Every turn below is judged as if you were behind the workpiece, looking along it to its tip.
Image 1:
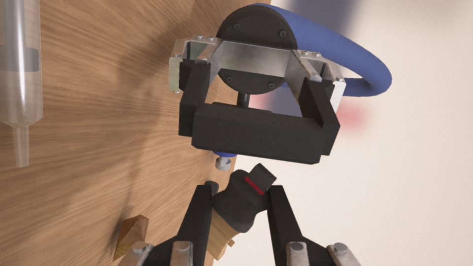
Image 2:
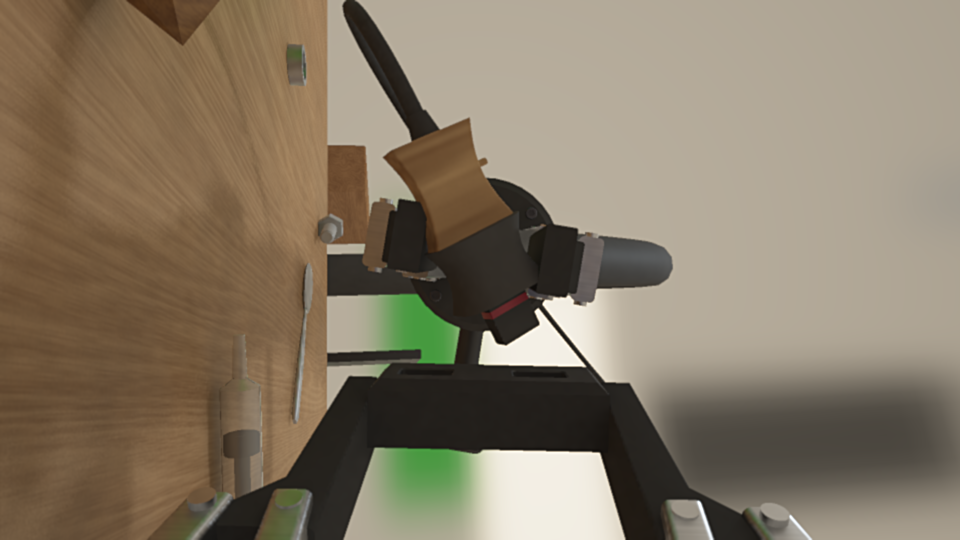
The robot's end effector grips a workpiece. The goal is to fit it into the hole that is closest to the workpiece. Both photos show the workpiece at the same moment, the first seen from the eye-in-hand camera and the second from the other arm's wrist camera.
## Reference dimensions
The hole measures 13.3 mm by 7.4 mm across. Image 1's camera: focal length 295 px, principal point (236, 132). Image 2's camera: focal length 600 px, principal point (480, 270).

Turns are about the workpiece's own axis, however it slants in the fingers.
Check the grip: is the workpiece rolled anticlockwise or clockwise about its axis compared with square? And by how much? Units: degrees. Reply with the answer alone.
29° anticlockwise
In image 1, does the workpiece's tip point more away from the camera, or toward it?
toward
